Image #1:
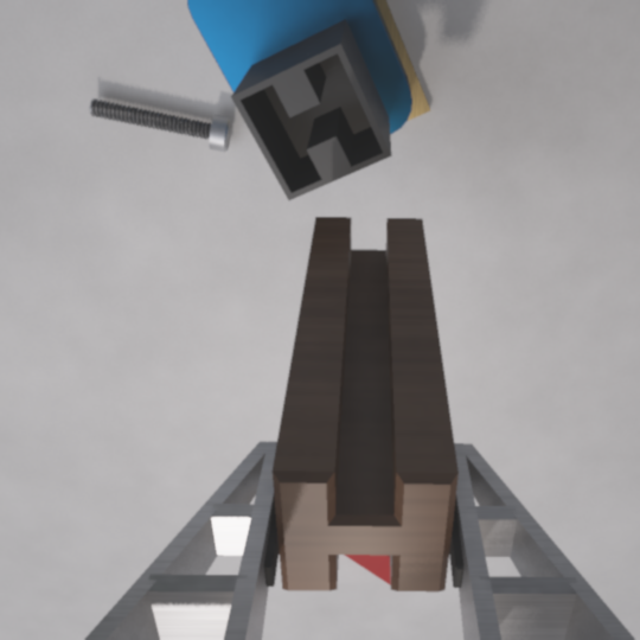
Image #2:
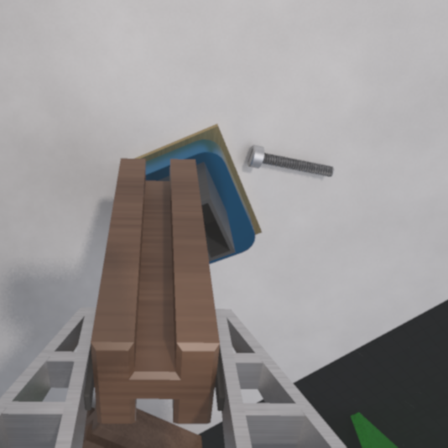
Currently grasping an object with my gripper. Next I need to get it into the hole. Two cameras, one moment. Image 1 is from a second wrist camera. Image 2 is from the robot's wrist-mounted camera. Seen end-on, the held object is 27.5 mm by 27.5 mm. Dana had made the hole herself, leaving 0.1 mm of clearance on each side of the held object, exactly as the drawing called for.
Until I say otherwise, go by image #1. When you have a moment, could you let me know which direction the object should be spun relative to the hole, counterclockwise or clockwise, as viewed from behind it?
Counterclockwise
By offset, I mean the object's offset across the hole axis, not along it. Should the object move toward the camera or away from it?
toward
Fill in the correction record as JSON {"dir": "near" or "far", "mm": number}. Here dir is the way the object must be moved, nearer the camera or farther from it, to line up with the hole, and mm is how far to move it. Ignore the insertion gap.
{"dir": "near", "mm": 30}
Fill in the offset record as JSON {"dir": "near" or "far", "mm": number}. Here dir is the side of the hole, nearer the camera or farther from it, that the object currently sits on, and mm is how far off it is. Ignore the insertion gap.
{"dir": "far", "mm": 30}
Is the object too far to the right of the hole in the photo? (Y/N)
Y
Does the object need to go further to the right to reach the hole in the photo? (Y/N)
N
